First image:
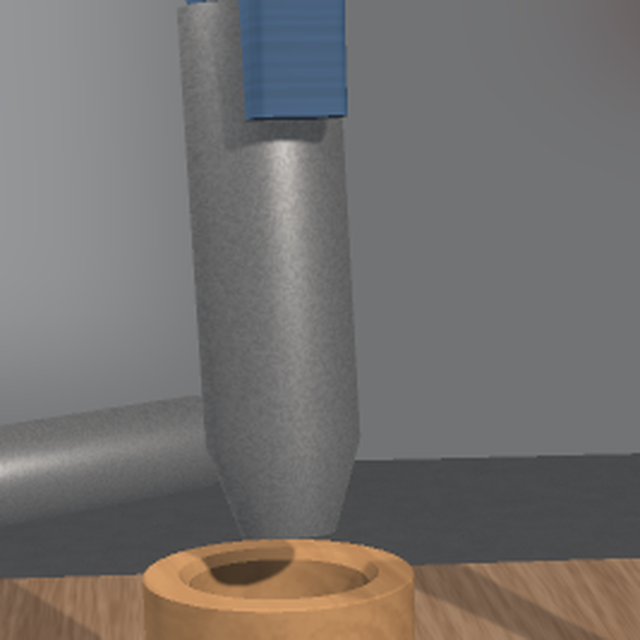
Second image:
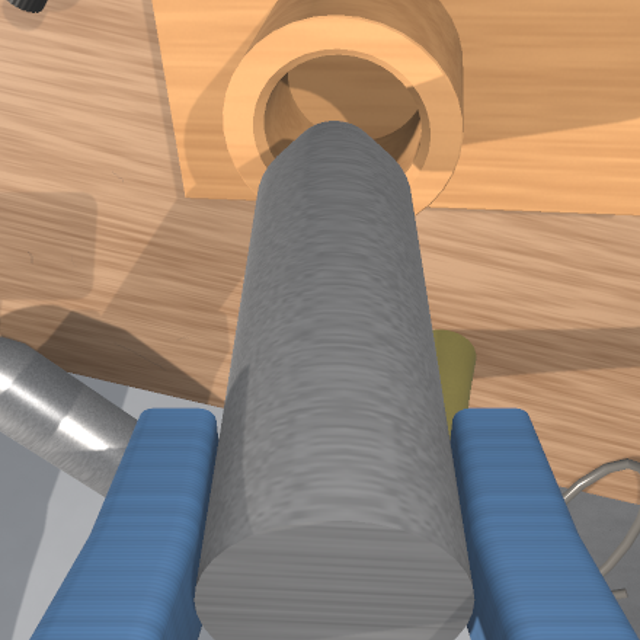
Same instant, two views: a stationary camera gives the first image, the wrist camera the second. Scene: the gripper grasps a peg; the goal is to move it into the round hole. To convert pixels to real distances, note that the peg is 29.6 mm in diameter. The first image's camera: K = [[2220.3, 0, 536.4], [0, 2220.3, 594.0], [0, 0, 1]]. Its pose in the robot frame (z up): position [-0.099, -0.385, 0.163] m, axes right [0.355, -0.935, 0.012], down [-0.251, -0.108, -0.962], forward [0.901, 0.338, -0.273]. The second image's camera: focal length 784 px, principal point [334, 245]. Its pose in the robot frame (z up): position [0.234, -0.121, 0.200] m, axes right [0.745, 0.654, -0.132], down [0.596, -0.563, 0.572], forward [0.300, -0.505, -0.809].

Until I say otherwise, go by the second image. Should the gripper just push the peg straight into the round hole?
Not yet. Swing the peg's rear end 7° left and 2° to the far side, pivoting on its tip. Move the peg 2.0 mm to the near side. Then guide it straight in.
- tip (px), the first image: [288, 533]
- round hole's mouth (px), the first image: [279, 572]
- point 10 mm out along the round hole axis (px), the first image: [278, 522]
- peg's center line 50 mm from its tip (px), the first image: [272, 272]
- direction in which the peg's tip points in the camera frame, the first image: [0.04, 0.99, 0.15]
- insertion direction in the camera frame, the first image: [-0.01, 0.96, 0.27]
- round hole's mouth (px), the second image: [340, 134]
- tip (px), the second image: [334, 160]
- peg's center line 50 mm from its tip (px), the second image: [334, 312]
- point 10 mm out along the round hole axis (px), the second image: [334, 157]
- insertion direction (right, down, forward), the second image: [0.13, -0.57, 0.81]
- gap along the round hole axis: 7.7 mm
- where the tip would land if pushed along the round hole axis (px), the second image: [339, 142]
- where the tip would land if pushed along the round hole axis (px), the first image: [289, 571]

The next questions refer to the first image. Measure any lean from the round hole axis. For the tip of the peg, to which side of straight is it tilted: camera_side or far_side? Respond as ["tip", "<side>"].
["tip", "camera_side"]

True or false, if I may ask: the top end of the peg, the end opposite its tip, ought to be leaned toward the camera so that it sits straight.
True
